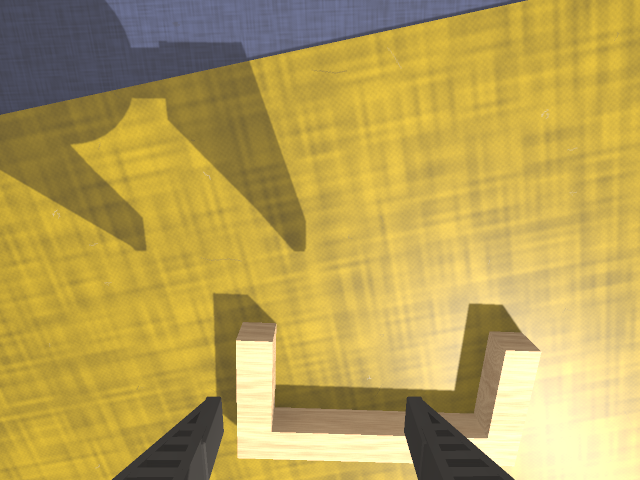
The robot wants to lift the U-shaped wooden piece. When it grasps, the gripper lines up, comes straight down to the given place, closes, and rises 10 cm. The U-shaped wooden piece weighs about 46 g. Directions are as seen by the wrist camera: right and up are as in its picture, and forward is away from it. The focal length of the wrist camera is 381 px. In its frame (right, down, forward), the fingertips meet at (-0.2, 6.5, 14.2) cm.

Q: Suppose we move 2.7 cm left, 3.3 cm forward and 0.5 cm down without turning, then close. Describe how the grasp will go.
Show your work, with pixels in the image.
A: Open fingertips: (182, 391) and (329, 391)
Their height above the table: 2.7 cm
Way in: clear.
Between the pads: nothing. They close 0.9 cm short of it.
Answer: The fingers miss it, and close on air.

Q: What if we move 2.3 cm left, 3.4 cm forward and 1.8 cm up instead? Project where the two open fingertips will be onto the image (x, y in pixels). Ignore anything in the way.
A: (192, 341) and (339, 341)

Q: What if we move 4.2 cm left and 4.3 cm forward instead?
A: (158, 373) and (299, 373)
